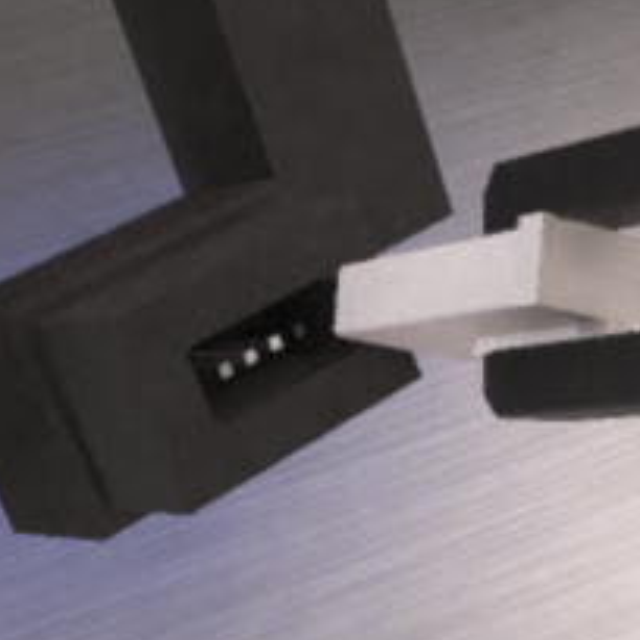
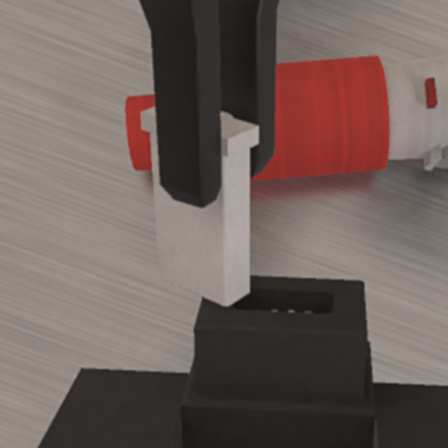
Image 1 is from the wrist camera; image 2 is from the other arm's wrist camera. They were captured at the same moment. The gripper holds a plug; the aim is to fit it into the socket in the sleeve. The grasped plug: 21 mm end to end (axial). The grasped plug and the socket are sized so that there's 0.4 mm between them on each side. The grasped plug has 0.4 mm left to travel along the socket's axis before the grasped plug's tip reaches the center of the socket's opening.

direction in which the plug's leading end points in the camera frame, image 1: [-0.61, 0.02, 0.79]
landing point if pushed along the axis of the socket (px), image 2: (204, 288)
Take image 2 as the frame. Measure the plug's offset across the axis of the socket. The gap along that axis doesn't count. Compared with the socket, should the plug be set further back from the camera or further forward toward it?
Further forward
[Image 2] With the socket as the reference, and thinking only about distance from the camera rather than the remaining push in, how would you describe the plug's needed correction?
Closer to the camera
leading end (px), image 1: (405, 315)
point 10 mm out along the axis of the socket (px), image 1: (371, 342)
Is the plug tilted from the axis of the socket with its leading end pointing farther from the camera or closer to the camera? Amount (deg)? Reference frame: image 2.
2.9 degrees farther
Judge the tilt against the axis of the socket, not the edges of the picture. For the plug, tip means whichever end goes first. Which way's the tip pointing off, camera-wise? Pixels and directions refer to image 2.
Away from the camera.
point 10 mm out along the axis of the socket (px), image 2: (285, 223)
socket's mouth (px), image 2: (283, 300)
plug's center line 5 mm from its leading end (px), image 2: (202, 249)
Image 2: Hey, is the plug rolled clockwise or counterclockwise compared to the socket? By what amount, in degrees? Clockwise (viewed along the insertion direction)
34.1 degrees clockwise
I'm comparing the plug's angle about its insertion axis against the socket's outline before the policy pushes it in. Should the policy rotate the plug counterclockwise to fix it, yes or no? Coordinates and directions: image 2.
Yes.
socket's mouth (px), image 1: (276, 348)
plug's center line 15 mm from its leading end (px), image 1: (555, 290)
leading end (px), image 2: (203, 285)
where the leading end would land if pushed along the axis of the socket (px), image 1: (402, 315)
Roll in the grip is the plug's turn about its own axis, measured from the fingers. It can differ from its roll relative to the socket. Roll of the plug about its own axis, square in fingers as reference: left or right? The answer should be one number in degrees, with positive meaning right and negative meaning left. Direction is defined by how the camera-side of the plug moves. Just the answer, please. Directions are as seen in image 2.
-5.8
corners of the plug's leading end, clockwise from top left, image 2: (157, 278), (183, 264), (251, 293), (226, 309)
